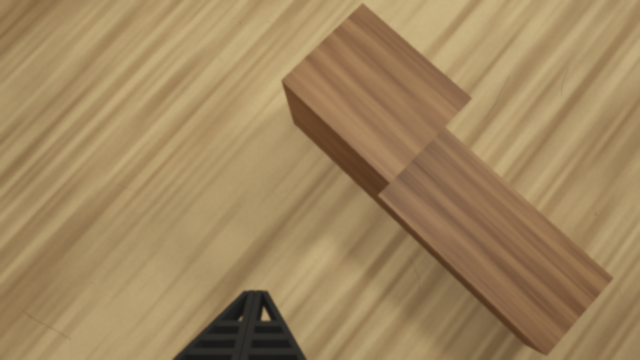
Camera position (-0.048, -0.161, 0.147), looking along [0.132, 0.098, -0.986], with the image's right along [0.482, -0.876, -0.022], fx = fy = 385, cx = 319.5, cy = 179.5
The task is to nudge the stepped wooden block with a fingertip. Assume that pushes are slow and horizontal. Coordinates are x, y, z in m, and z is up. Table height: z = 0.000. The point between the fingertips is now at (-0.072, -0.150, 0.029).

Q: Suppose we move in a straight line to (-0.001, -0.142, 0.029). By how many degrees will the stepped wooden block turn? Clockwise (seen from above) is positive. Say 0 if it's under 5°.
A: 19

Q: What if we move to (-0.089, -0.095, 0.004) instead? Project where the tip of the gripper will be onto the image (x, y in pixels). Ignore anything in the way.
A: (120, 254)

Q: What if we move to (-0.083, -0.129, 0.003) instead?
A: (207, 285)

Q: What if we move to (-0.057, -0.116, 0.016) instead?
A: (201, 202)

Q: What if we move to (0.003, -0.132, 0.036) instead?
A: (325, 51)
